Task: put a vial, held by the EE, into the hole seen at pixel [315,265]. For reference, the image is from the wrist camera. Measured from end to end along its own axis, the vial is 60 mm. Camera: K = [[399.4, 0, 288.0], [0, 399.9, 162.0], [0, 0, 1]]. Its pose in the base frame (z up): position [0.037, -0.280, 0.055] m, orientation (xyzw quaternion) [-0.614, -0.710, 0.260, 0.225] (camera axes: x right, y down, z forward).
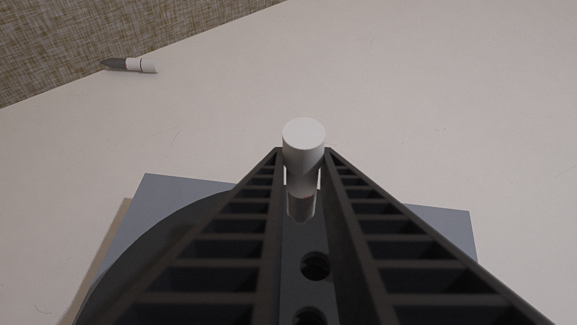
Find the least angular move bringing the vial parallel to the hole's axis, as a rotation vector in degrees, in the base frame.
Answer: [0, -2, 0]
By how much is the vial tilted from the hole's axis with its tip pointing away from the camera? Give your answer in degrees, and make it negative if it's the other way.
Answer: +2
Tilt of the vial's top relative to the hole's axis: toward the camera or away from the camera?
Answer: Toward
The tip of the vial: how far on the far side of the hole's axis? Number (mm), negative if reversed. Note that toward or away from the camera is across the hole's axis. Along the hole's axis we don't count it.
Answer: +7.5
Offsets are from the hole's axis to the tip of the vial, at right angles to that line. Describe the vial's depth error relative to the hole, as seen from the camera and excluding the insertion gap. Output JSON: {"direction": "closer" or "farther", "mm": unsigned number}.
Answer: {"direction": "farther", "mm": 7.5}
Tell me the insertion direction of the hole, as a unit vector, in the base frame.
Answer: [0.00, 0.00, -1.00]
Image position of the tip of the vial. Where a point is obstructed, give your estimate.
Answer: (300, 222)
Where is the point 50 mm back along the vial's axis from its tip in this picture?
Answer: (303, 151)
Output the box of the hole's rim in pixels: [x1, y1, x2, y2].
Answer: [299, 250, 331, 280]
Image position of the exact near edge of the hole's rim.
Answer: (314, 280)
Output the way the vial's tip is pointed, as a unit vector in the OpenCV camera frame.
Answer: [0.00, 0.62, 0.79]
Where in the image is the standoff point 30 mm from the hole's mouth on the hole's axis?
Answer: (319, 233)
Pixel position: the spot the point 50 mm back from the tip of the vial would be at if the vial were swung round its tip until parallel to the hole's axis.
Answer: (303, 147)
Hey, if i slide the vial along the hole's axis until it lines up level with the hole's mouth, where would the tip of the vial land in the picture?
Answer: (299, 249)
